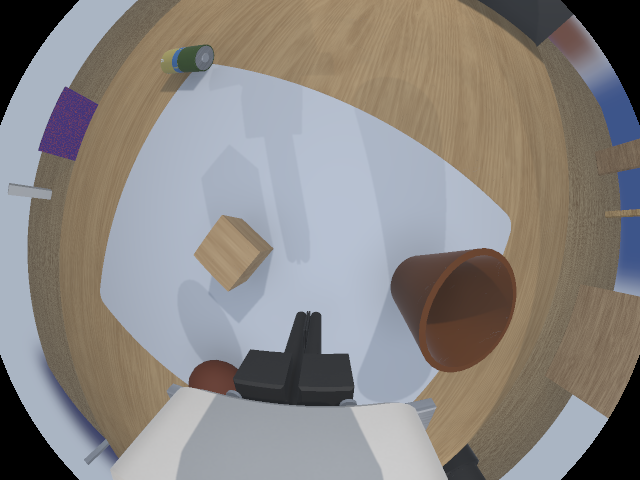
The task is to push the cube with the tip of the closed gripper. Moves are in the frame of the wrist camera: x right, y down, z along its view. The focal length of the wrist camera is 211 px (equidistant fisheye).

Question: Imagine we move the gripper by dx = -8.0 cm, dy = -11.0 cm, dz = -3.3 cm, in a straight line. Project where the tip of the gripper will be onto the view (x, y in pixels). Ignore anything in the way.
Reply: (174, 150)

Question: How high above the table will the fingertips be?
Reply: 6.3 cm

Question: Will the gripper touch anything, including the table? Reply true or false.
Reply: false

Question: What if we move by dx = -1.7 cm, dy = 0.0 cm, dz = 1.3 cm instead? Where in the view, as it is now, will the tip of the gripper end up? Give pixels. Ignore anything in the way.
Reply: (286, 318)

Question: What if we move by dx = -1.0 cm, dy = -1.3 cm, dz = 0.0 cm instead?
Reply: (292, 307)

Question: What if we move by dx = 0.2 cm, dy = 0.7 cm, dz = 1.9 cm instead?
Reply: (312, 324)

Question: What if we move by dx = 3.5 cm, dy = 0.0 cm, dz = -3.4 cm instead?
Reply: (374, 349)

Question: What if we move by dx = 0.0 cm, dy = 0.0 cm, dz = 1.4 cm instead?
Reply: (310, 318)

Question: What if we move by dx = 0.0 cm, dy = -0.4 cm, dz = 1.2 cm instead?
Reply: (309, 315)
